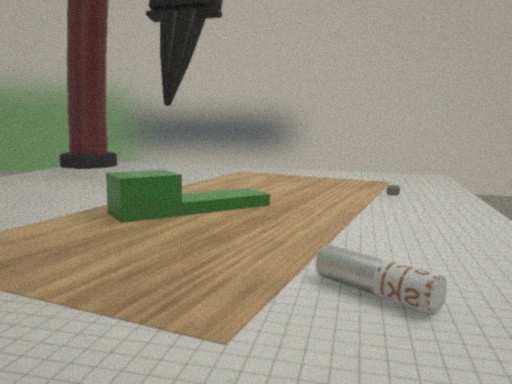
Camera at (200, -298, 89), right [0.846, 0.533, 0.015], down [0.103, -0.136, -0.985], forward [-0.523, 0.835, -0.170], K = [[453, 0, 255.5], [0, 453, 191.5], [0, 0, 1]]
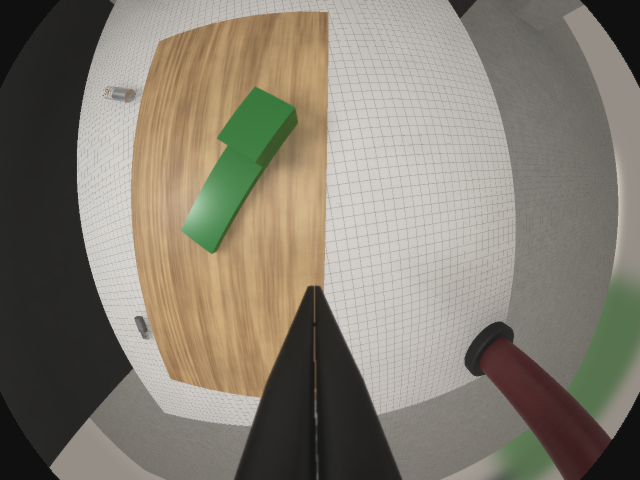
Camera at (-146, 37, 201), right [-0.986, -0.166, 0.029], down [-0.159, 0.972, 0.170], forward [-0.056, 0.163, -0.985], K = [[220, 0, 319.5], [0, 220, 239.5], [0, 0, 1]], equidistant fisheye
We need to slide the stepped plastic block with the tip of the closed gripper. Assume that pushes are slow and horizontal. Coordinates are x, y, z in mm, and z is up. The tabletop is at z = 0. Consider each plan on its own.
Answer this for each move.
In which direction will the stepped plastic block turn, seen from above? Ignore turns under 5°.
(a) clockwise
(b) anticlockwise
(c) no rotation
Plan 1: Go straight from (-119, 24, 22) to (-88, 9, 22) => c
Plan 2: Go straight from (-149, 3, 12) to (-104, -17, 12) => b
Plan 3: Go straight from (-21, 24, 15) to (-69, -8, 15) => a
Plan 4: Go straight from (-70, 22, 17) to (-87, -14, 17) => c
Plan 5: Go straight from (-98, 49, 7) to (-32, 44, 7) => a
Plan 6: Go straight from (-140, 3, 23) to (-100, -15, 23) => b
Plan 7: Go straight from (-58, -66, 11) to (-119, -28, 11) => a
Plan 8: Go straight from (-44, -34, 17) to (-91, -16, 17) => a
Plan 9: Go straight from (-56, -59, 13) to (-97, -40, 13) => a
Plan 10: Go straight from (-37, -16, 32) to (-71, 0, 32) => c
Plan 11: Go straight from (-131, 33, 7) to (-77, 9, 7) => a
